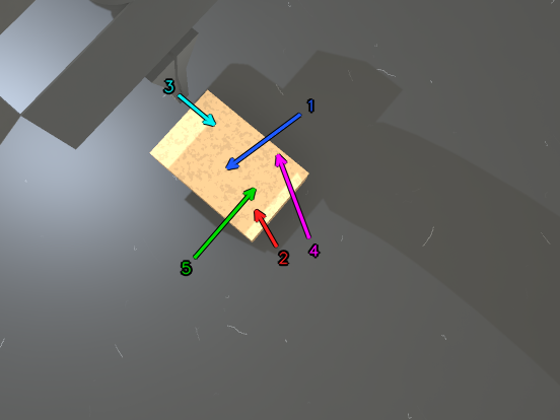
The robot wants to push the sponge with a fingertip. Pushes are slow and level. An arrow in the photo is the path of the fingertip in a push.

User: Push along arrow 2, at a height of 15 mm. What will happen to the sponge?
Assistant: It slides along with almost no turn.
